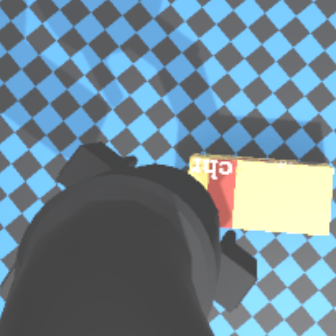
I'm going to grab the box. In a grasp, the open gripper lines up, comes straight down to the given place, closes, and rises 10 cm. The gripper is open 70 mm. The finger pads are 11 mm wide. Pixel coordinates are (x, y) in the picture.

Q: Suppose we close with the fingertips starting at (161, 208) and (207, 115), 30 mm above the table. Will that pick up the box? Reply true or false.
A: false
